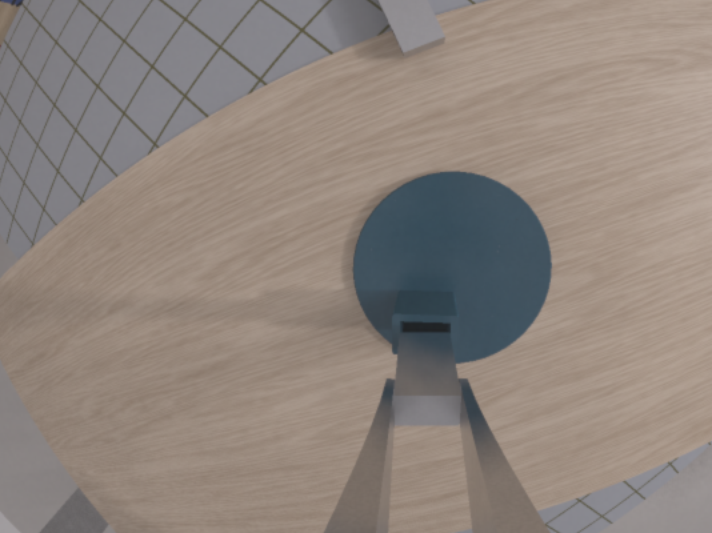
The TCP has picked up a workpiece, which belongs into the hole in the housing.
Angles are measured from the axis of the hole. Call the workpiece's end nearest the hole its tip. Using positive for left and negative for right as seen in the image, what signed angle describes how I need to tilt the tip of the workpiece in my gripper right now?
-2.0°
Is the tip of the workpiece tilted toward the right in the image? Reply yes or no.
no
